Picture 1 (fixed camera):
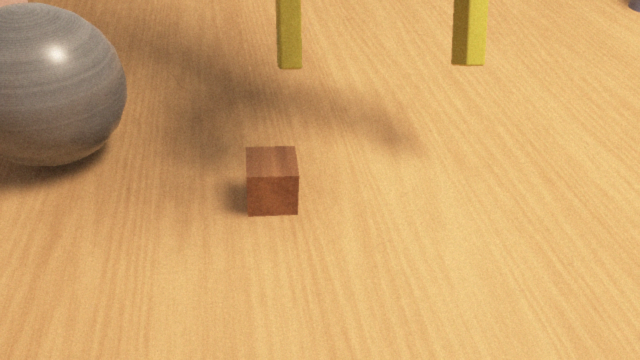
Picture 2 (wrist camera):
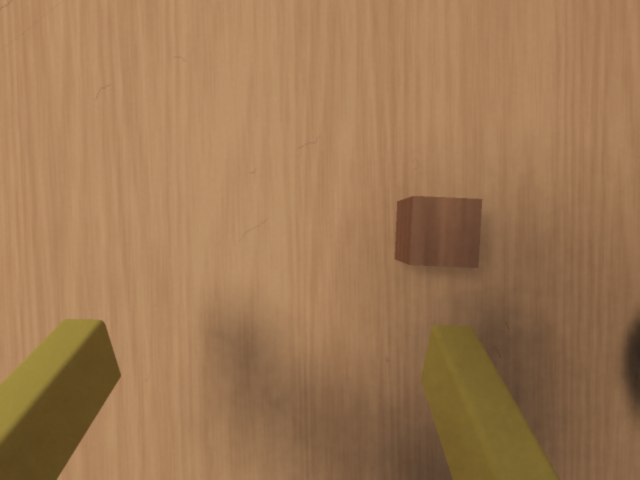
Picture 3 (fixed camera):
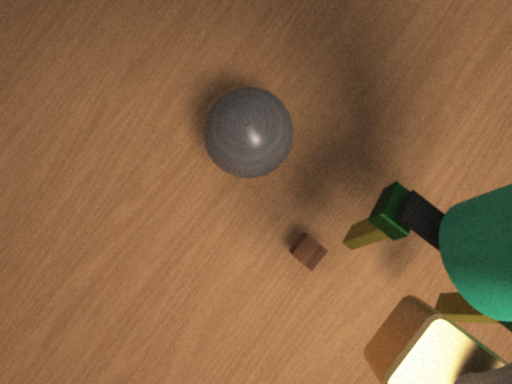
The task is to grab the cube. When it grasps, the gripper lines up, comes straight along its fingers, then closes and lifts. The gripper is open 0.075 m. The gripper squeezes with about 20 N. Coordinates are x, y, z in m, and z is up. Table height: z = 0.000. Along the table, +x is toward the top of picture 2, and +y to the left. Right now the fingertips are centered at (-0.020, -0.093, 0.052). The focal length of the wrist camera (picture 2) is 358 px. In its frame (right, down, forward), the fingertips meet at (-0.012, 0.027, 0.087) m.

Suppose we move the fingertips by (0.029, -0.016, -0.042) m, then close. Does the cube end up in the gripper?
No

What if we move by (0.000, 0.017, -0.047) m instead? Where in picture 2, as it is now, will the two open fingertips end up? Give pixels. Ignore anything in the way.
(140, 306) and (341, 309)
